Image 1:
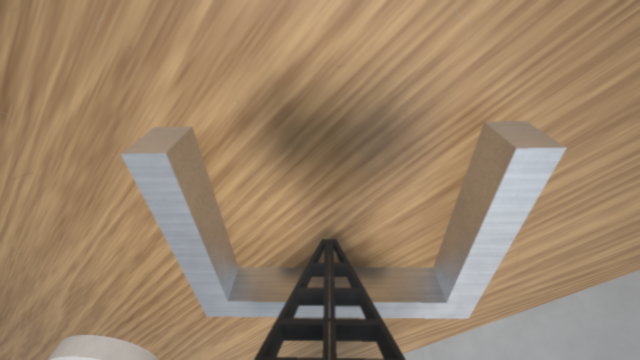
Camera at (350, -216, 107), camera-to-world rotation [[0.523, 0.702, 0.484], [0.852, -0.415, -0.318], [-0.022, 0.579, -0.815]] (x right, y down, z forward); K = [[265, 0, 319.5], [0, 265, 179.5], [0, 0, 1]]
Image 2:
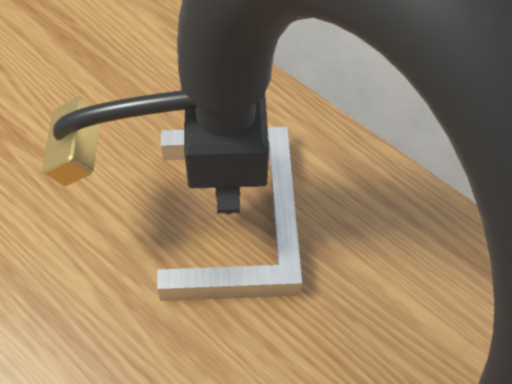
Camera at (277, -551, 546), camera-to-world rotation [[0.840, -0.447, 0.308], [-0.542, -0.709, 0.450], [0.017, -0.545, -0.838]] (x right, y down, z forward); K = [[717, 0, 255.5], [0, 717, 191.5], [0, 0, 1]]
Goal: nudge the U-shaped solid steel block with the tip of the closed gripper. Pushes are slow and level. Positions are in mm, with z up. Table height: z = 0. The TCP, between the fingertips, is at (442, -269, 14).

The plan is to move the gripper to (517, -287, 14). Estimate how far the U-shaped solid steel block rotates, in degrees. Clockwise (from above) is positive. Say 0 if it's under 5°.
0
